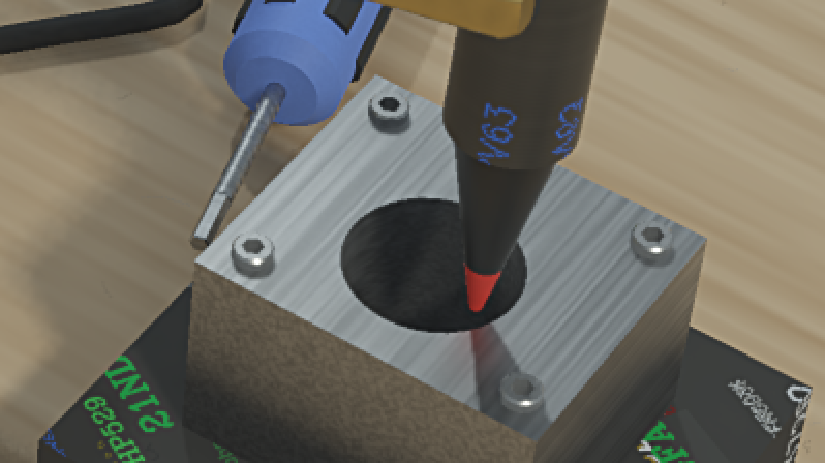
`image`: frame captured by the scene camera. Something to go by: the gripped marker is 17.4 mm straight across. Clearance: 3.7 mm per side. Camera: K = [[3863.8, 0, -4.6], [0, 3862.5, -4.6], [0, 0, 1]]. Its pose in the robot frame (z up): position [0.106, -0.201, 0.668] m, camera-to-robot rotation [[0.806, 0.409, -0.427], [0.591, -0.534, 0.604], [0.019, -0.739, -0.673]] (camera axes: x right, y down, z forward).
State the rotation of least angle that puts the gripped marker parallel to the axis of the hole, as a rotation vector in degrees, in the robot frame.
[3, -1, 0]

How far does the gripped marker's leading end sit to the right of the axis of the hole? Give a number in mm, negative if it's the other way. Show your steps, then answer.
Bottom at (475, 306), hole at (433, 264)
Gap along the axis ≈ 0.2 mm
Pushed straight in, it lands at (475, 307)
Its miss has a component of 47.5 px right
Scale that way ≈ 7.65 px/mm
Offset = 47.5 / 7.65 = 6.2 mm
=> +6.2

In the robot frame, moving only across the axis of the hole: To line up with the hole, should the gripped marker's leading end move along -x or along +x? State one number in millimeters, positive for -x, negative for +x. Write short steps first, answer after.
Move right ≈ -6.2 mm, along [0.90, 0.43, 0.00]
Move to the far side ≈ 6.6 mm, along [-0.43, 0.90, 0.00]
x: -6.2 × 0.9 + 6.6 × -0.43 = -8.4 mm
=> +8.4

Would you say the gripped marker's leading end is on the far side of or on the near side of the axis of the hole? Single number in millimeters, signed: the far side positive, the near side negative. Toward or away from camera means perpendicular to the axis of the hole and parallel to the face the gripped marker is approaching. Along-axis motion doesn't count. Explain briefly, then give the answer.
Bottom at (475, 306), hole at (433, 264)
Gap along the axis ≈ 0.2 mm
Pushed straight in, it lands at (475, 307)
Its miss has a component of 36.2 px to the near side
Scale that way ≈ 5.46 px/mm
Offset = 36.2 / 5.46 = 6.6 mm
=> -6.6

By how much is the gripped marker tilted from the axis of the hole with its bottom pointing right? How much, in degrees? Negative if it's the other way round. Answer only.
-2

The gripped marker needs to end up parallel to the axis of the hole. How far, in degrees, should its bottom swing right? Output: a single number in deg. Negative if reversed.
+2

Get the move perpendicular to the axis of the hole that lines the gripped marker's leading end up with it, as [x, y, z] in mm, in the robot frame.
[-8.5, 3.3, 0.0]

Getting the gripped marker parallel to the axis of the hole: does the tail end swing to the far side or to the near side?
near side

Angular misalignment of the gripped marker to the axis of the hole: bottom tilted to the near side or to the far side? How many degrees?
2° to the near side

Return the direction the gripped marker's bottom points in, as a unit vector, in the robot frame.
[-0.01, -0.05, -1.00]
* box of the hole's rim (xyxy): [340, 197, 526, 333]
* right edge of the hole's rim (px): (526, 278)
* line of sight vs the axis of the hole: 44°
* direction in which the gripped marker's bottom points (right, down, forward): [-0.06, 0.76, 0.65]
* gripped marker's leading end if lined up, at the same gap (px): (433, 263)
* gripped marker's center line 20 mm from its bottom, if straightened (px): (491, 198)
